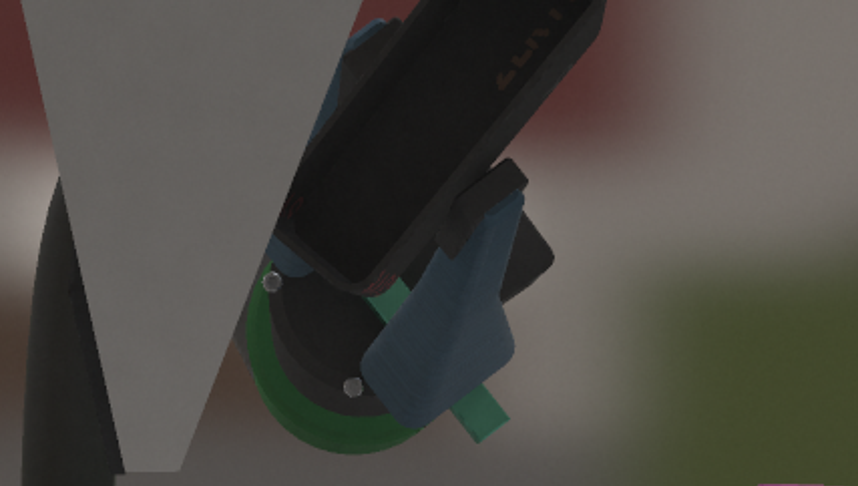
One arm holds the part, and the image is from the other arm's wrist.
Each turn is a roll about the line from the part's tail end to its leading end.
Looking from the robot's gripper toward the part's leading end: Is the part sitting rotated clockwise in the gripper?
Yes
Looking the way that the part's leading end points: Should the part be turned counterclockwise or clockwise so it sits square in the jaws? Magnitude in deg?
Counterclockwise, 12°
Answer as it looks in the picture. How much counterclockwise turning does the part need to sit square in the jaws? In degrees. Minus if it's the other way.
-12
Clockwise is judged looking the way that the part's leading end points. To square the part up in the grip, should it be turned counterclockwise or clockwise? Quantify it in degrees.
Counterclockwise, 12°
